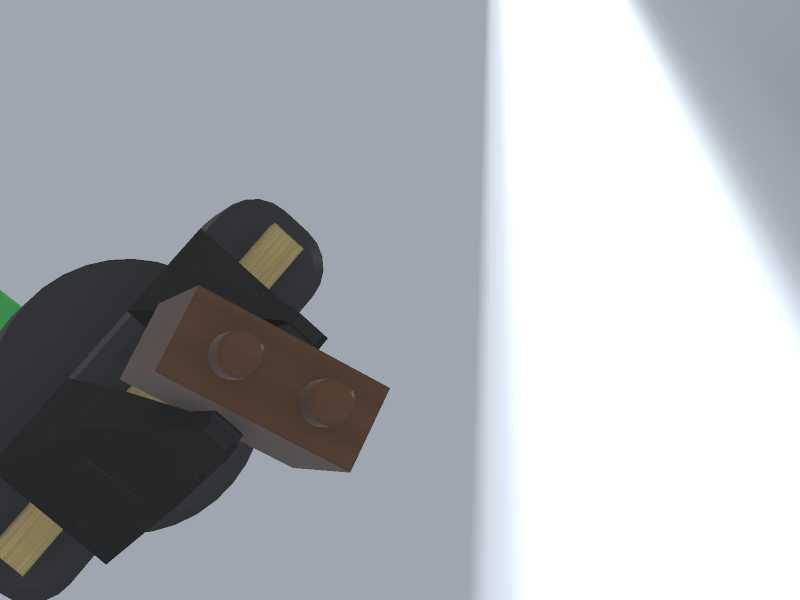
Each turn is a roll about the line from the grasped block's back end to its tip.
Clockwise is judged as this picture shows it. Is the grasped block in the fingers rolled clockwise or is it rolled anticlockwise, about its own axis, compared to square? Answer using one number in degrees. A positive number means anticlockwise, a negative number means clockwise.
14

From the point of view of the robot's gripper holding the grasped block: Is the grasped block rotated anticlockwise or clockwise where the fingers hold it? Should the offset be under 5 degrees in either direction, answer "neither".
clockwise

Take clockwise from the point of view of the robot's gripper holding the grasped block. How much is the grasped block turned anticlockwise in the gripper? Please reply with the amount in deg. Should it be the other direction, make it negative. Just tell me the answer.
-14

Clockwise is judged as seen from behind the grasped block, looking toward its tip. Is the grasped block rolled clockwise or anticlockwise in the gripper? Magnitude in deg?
clockwise, 14 degrees
